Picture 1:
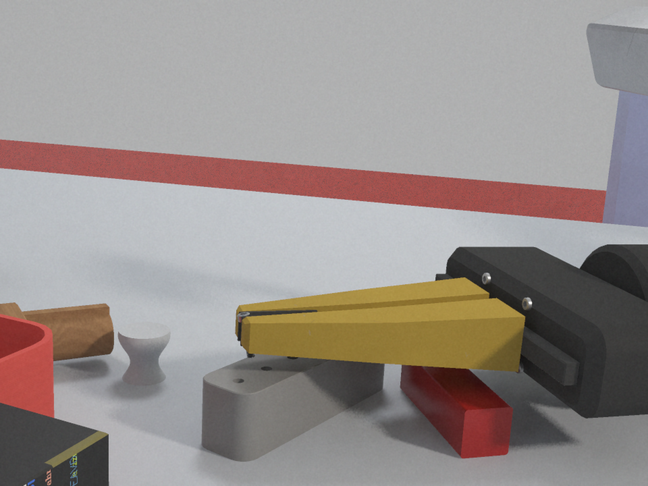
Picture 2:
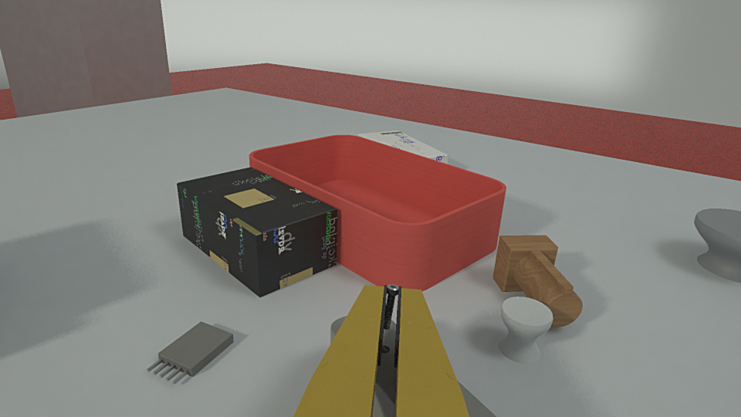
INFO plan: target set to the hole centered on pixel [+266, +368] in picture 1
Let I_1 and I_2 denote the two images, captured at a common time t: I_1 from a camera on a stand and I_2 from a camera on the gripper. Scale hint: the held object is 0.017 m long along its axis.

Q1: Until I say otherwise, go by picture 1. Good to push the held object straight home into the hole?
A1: Not yet. Tilt the held object's top 11° right and 3° to the near side, pivoting on its tip. Shift the held object 6 mm right and 1 mm to the far side. Then slide it straight in.
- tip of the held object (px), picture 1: (251, 356)
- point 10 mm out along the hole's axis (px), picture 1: (267, 343)
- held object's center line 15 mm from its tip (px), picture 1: (244, 317)
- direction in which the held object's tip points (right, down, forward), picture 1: [0.15, 0.97, 0.19]
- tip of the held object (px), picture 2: (385, 327)
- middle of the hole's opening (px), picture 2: (384, 349)
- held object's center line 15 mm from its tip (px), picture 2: (392, 290)
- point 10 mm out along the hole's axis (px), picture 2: (385, 326)
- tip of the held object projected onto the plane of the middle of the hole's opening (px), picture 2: (385, 338)
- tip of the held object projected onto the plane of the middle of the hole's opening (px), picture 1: (250, 369)
